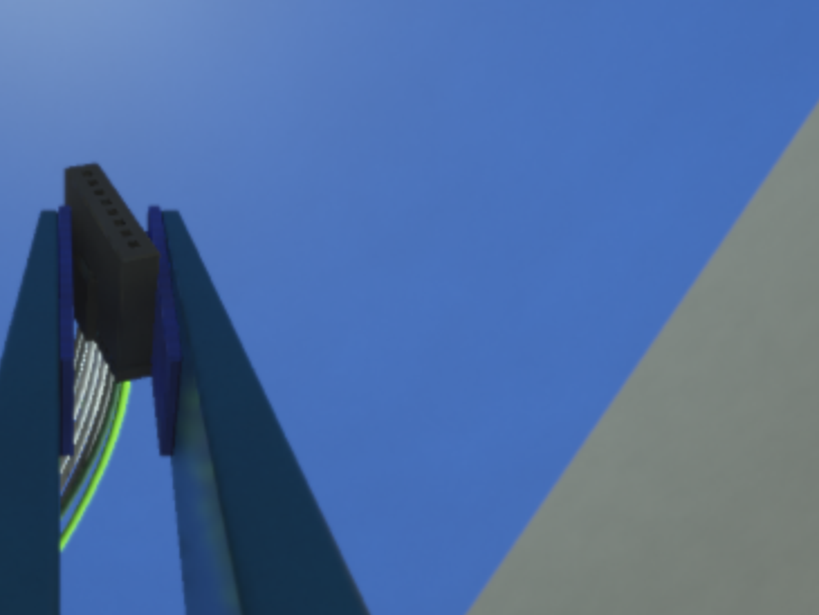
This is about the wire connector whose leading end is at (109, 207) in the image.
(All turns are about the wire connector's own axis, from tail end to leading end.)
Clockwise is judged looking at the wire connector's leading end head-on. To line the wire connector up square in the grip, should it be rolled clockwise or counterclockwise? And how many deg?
17° clockwise
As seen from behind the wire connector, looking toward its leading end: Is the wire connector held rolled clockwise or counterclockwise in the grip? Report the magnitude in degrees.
17° clockwise
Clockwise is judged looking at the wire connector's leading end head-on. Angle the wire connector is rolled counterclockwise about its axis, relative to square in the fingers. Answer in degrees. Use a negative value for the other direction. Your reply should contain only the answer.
17
